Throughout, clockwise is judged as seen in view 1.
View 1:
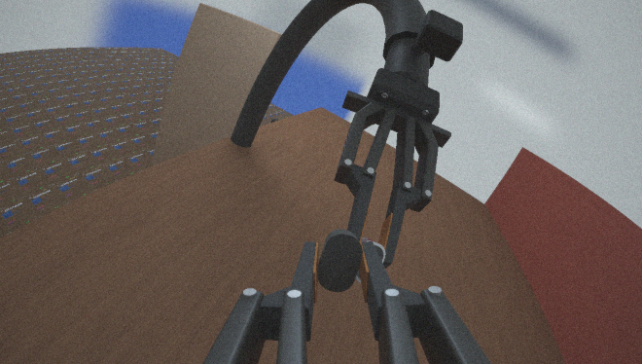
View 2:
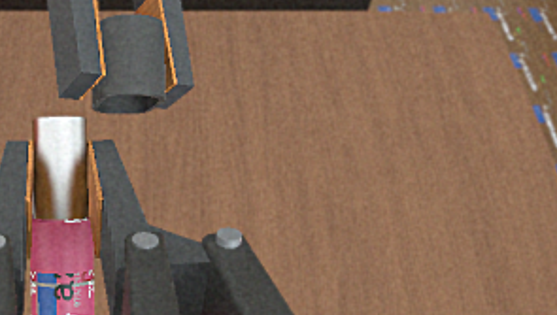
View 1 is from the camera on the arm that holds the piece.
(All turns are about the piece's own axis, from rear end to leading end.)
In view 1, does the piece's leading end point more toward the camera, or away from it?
away

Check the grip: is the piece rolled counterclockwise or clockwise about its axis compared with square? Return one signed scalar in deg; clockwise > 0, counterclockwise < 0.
+16

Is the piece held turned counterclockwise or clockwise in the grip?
clockwise
